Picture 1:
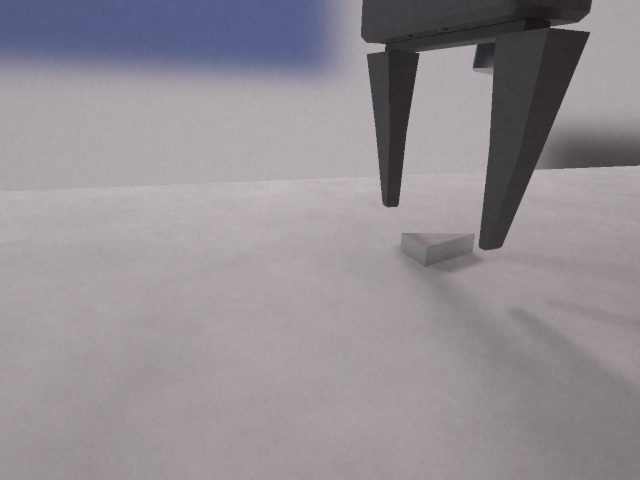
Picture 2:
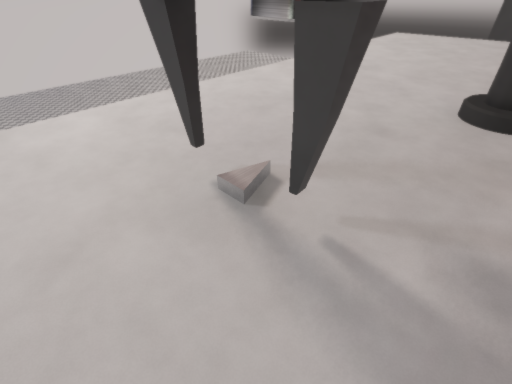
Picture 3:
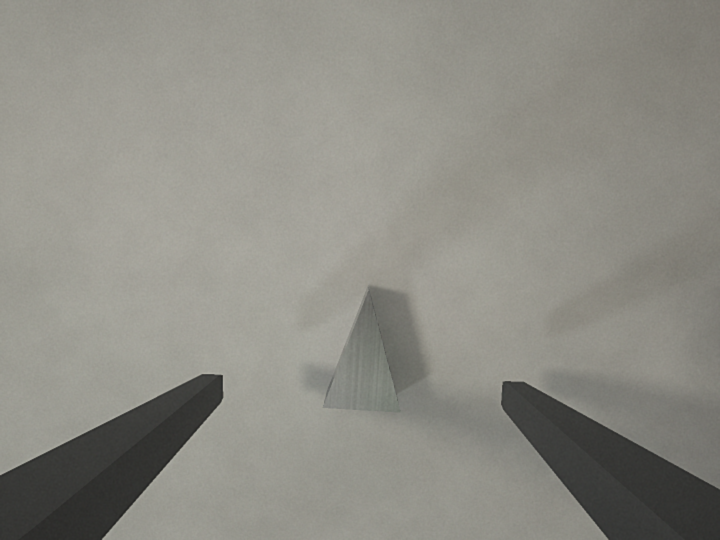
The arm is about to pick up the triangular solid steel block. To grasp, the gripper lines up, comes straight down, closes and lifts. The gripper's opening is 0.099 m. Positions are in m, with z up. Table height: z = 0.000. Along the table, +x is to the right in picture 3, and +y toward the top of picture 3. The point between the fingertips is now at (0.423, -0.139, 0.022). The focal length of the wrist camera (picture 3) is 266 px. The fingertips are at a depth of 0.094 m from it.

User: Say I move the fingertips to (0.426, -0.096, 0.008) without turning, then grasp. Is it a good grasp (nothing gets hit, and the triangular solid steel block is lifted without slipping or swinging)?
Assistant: No.

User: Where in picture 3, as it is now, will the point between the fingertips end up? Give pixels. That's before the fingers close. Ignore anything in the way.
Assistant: (370, 267)

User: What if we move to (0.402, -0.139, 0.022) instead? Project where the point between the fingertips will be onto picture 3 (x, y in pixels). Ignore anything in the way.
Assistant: (302, 389)

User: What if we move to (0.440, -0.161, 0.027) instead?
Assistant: (410, 459)
